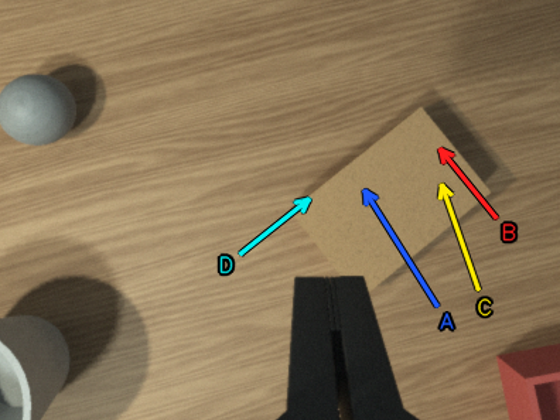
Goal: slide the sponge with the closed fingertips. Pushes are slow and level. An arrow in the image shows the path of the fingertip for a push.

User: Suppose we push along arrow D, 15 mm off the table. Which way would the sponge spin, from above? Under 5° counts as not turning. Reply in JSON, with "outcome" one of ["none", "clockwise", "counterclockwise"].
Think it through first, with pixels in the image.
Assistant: The push goes from (241, 253) to (308, 199).
In the image, it goes mostly right.
The center of mass is at (386, 201).
The push's line passes above the center of mass.
Pushing right, above the center of mass, turns it clockwise.
Answer: {"outcome": "clockwise"}
